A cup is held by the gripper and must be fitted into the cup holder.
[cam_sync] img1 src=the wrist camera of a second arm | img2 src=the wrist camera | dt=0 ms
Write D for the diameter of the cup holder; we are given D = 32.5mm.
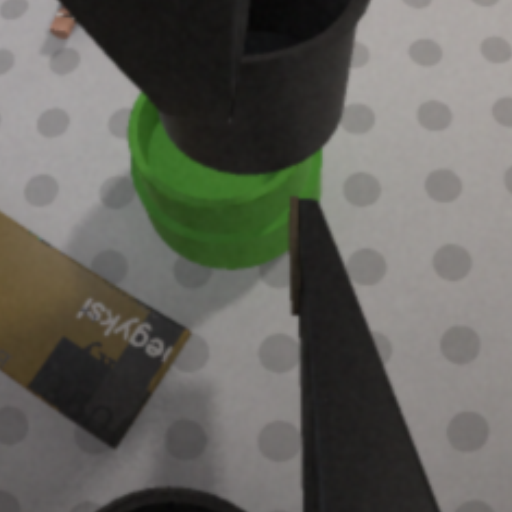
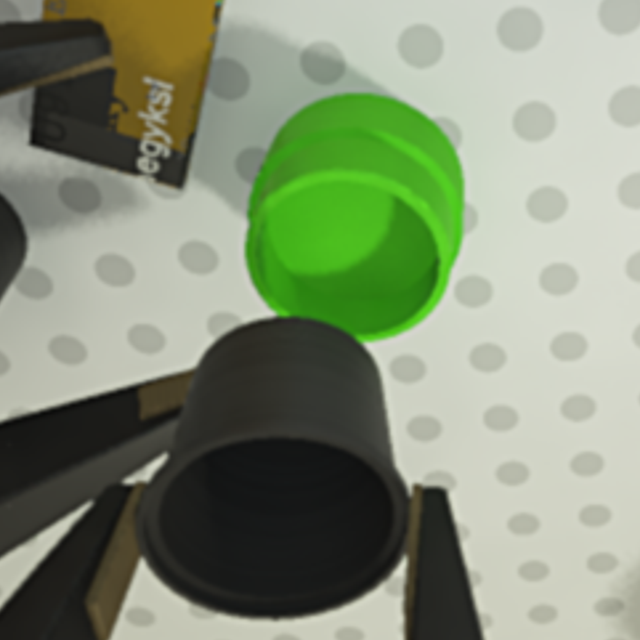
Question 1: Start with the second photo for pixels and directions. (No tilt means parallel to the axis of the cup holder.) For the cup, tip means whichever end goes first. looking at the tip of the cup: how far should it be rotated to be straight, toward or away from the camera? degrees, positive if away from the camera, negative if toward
-2.2°
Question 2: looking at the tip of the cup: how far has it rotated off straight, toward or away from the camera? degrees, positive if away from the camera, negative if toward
+2.2°
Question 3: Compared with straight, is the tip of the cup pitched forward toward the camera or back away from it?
The tip is pitched back away from the camera.
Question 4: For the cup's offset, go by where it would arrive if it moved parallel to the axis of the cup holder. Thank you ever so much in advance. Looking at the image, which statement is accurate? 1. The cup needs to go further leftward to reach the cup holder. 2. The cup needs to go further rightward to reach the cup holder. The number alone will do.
2
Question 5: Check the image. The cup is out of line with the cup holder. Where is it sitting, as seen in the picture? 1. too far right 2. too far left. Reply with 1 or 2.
2
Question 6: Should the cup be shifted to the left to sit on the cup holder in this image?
No
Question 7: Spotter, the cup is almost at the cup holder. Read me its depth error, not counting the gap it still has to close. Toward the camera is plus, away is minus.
-11 mm
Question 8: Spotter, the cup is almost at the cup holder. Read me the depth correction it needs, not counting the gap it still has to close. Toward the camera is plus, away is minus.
+11 mm
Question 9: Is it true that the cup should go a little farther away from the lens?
No
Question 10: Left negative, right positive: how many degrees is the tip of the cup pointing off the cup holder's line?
-6.6°
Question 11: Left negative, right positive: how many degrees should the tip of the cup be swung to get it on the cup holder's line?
6.6°
